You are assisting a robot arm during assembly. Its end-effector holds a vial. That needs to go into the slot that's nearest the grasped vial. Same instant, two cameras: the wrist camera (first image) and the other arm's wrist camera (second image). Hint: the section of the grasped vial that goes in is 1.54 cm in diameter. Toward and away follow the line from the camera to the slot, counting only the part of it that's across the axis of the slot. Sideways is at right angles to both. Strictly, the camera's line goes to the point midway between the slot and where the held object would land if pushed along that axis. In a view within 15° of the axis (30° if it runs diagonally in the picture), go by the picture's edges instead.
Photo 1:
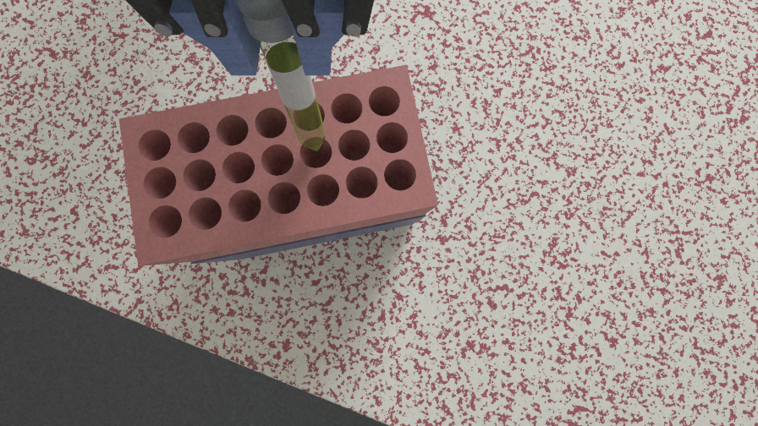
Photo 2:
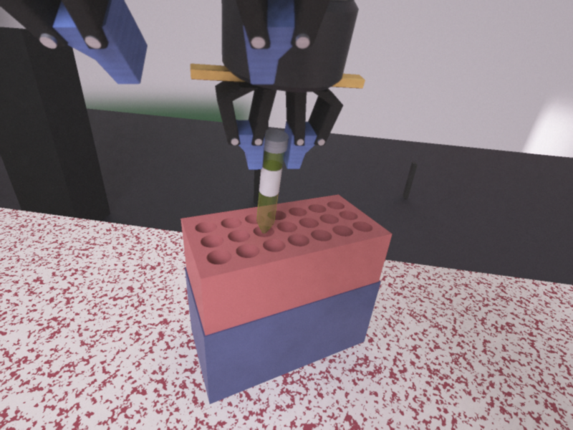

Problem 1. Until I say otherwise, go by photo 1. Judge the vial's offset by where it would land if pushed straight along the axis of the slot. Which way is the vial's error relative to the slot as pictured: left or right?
Right
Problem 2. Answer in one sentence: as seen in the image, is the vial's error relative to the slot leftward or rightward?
Its error is rightward.
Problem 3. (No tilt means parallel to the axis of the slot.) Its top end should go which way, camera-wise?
Toward the camera.
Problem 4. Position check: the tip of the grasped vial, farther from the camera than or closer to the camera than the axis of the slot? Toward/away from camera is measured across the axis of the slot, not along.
farther
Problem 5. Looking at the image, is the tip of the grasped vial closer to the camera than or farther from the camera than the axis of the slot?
farther
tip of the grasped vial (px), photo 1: [316, 148]
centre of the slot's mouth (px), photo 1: [315, 152]
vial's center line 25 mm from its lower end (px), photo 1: [307, 123]
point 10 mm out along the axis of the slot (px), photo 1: [312, 147]
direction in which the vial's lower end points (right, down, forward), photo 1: [0.00, 0.33, 0.94]
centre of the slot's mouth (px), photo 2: [263, 231]
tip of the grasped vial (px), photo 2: [264, 232]
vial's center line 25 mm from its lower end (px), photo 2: [266, 211]
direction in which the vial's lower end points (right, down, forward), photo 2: [-0.13, 0.75, 0.65]
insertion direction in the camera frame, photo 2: [-0.07, 0.88, 0.47]
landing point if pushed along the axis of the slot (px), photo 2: [264, 232]
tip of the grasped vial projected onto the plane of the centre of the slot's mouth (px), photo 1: [316, 148]
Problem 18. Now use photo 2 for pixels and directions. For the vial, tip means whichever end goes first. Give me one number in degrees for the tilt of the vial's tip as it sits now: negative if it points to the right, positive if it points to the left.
+3°
